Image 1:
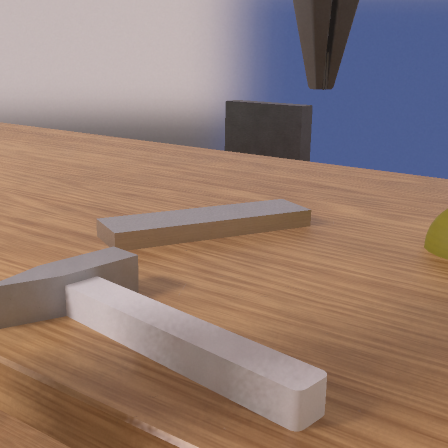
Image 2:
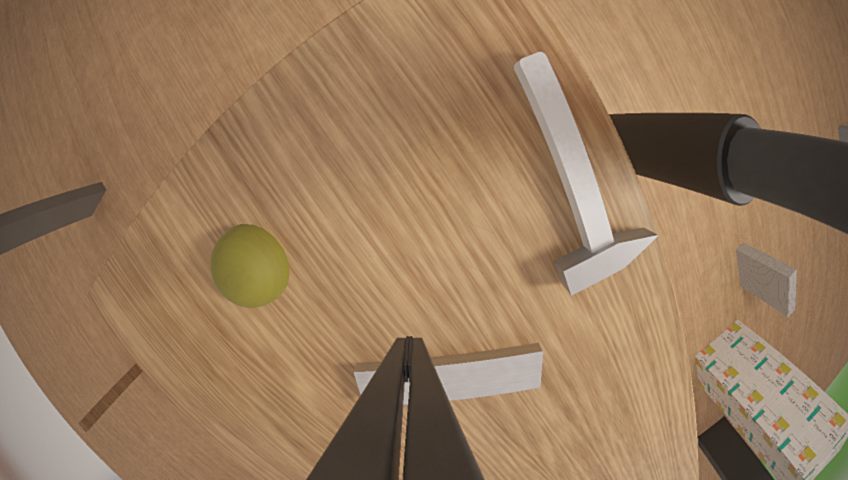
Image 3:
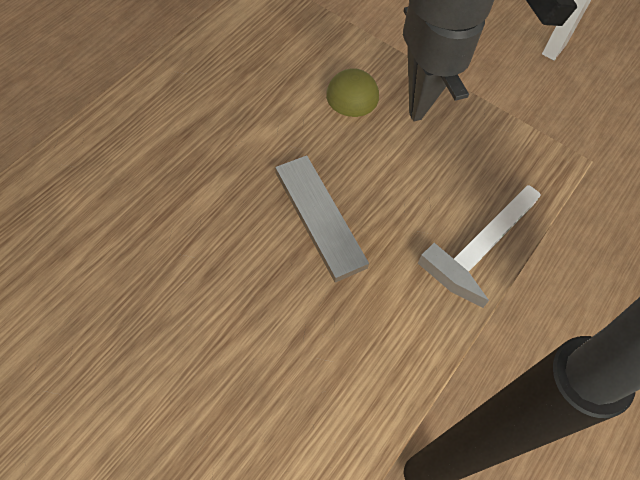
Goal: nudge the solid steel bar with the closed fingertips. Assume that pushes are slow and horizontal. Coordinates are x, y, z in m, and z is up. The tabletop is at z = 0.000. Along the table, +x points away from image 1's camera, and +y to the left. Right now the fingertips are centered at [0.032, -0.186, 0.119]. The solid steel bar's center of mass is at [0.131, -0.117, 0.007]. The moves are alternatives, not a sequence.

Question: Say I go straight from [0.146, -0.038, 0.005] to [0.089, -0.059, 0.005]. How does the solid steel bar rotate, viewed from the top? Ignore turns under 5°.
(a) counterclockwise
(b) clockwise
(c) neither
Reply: a

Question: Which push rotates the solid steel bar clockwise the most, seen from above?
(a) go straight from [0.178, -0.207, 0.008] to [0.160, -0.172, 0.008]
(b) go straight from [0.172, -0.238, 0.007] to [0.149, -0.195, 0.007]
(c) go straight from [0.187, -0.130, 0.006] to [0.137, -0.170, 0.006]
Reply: (c)

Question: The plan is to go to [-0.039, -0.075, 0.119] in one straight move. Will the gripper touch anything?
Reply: No

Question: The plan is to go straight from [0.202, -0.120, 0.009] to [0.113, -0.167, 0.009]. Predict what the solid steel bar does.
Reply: It slides, and turns clockwise by about 40° (seen from above).

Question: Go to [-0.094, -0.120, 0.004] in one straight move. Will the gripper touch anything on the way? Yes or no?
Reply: Yes

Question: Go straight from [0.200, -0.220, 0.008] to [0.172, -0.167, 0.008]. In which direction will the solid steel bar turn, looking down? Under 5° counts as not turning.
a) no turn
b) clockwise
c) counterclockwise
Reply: a

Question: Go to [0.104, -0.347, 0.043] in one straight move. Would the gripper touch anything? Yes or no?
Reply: No
